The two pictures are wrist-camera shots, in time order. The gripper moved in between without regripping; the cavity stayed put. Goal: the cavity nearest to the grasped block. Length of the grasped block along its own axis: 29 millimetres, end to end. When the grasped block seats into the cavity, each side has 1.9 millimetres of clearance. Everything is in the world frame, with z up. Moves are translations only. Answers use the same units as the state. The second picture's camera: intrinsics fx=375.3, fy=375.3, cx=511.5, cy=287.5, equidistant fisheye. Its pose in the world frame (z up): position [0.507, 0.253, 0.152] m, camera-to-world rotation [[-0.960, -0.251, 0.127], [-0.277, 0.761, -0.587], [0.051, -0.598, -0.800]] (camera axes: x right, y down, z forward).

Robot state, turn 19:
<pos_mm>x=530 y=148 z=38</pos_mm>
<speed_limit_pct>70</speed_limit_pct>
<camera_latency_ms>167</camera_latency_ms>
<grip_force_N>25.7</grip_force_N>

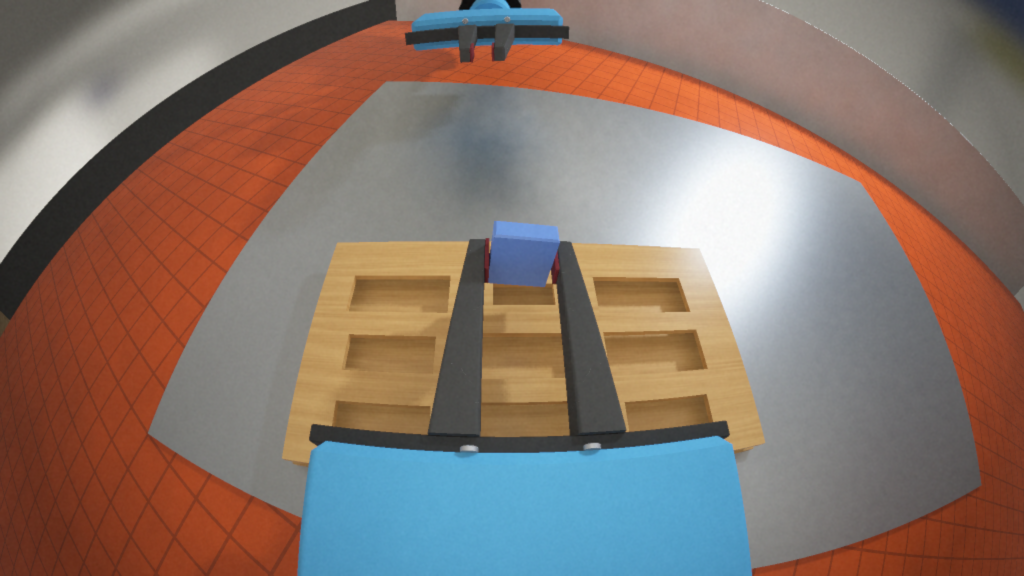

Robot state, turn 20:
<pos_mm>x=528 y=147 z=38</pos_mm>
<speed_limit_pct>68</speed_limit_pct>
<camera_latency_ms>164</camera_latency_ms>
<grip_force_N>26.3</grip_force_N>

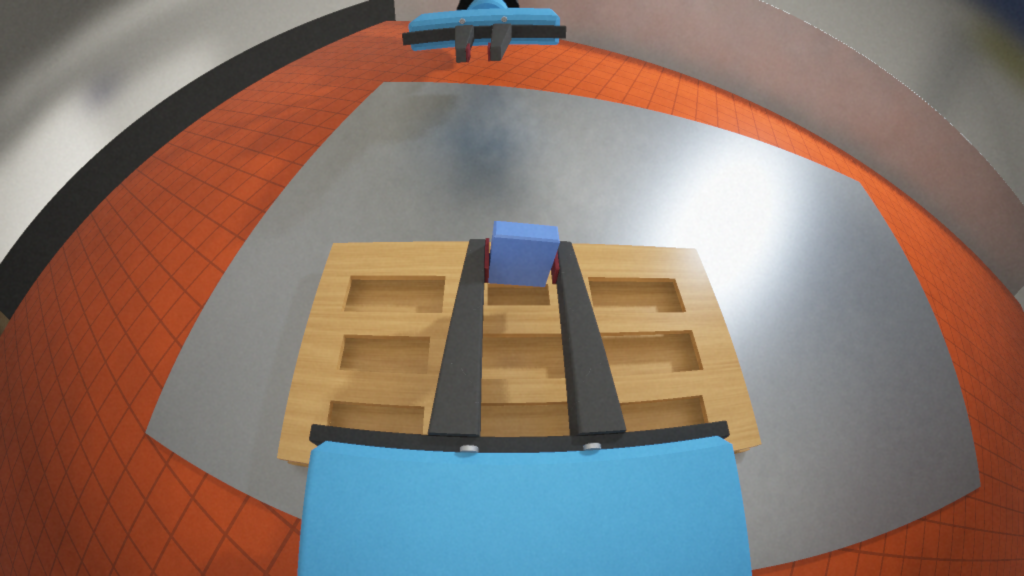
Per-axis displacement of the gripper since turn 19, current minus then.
x=-2 y=-1 z=0
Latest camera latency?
164 ms
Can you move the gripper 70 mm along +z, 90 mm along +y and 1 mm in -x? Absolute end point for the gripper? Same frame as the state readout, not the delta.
x=527 y=237 z=108
